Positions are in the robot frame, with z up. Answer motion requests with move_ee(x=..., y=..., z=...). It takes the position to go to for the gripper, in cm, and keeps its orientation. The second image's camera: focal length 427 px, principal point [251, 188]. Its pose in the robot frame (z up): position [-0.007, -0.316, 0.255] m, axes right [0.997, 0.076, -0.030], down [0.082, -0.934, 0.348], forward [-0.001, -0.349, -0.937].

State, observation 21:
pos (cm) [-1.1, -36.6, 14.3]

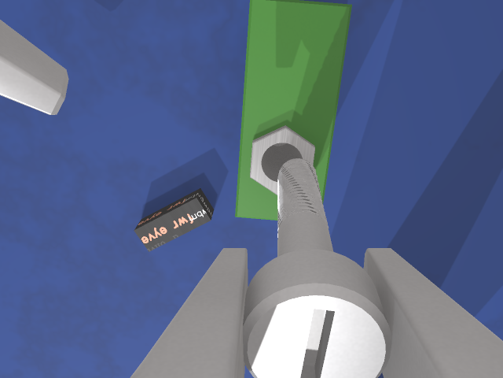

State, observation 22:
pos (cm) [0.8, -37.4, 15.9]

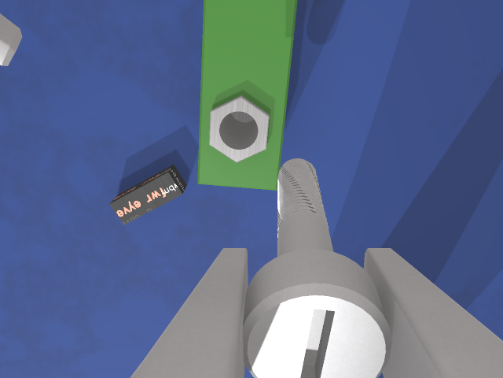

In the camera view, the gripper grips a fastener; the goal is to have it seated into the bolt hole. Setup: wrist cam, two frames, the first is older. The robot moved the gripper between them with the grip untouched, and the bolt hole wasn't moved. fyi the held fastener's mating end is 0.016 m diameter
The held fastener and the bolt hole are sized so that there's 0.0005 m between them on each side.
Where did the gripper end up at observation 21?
[-1.1, -36.6, 14.3]

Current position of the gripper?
[0.8, -37.4, 15.9]

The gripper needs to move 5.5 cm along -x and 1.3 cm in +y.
move_ee(x=-4.7, y=-36.1, z=15.9)
